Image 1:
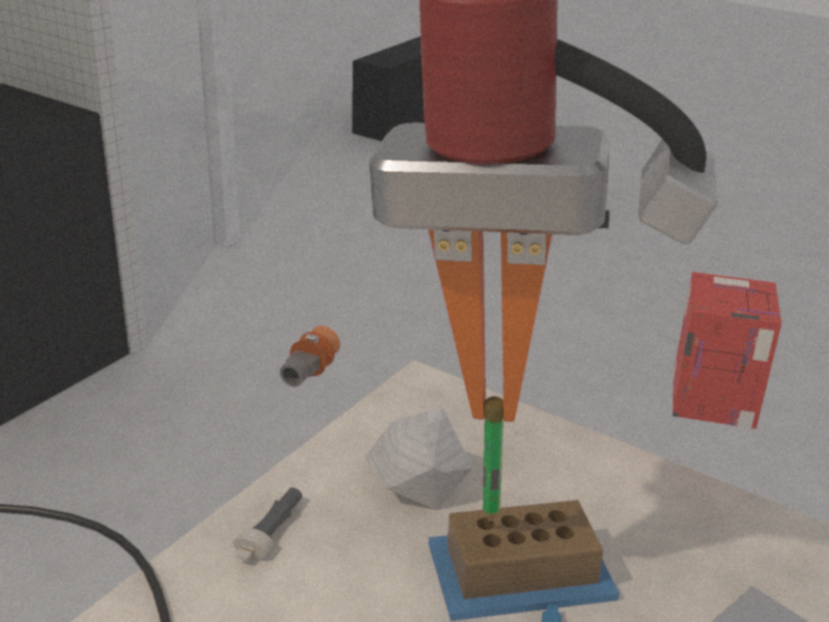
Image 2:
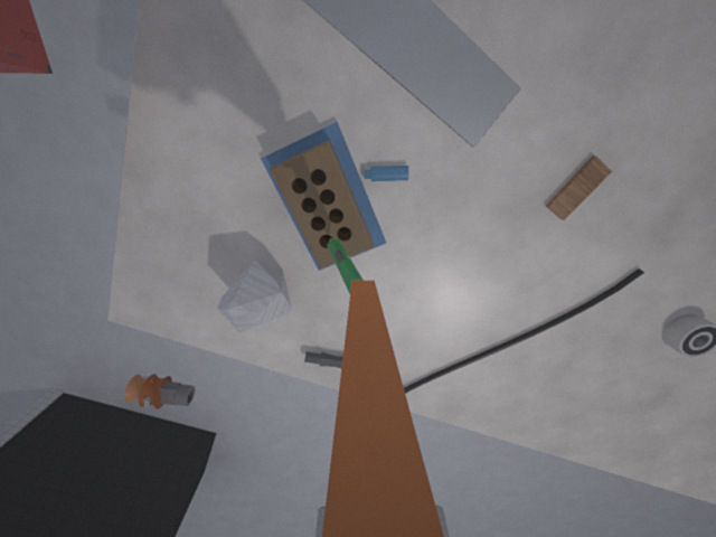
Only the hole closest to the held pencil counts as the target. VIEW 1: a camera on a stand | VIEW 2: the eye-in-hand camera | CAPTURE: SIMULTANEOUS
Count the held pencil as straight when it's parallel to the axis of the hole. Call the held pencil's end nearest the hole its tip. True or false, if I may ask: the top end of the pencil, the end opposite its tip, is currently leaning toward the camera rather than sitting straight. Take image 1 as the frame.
True

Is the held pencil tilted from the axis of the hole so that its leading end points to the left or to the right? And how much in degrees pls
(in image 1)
right, 2°

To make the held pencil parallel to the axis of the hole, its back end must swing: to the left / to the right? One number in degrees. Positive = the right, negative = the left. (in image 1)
+2

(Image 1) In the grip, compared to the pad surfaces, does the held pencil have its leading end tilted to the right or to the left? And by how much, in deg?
left, 4°

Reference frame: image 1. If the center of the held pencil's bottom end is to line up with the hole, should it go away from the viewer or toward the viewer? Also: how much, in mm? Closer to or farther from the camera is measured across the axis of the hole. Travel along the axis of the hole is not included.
away, 4 mm

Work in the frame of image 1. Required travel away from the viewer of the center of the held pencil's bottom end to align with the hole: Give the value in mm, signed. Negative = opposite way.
+4
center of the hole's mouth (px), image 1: (485, 523)
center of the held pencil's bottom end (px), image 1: (491, 523)
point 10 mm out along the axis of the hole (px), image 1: (486, 510)
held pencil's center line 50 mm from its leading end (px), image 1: (492, 467)
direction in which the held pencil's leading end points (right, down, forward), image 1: [0.03, 0.74, 0.68]
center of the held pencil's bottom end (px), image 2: (330, 238)
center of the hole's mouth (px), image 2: (326, 241)
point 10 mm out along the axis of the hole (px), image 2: (325, 245)
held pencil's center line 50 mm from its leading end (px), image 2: (345, 265)
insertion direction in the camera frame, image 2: [0.00, -0.39, 0.92]
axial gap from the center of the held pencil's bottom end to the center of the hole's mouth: 4 mm
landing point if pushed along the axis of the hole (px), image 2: (331, 237)
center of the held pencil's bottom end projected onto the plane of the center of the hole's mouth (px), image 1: (490, 528)
